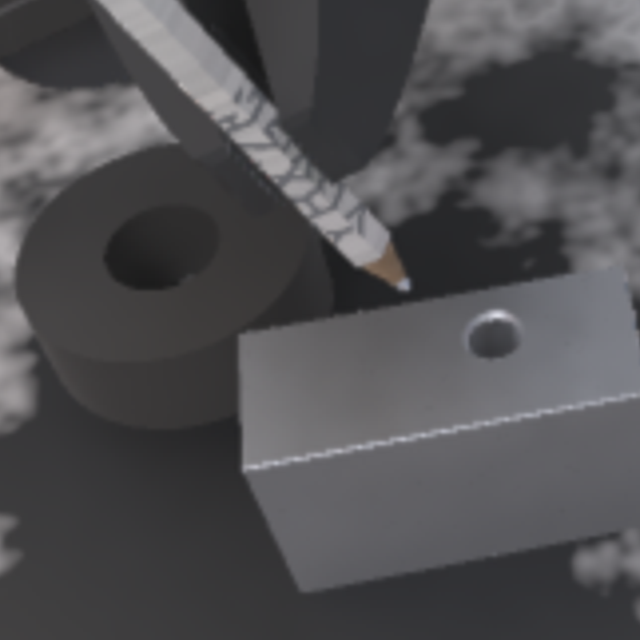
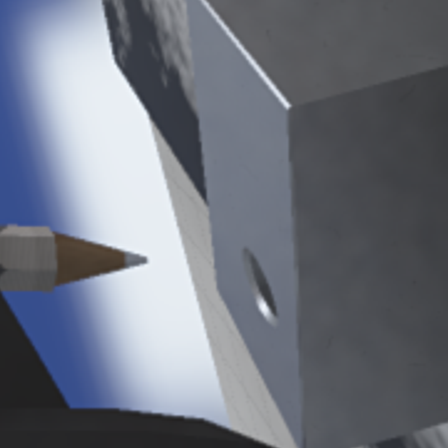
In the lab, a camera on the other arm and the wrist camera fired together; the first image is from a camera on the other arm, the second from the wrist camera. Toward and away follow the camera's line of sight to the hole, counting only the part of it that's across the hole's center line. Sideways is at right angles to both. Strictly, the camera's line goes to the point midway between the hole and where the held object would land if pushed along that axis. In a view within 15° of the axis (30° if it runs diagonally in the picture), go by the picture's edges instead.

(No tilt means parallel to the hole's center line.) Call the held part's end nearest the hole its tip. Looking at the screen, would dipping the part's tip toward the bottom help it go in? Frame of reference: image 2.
No
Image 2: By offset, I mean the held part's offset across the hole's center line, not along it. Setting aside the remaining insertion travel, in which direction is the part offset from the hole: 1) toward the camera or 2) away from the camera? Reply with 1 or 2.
1
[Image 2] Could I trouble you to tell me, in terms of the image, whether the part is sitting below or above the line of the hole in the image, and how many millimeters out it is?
Above, 6.2 mm
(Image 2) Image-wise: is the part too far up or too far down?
Too far up
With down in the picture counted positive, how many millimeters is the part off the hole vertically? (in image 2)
-6.2 mm
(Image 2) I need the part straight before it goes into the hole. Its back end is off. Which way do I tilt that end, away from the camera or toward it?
Away from the camera.
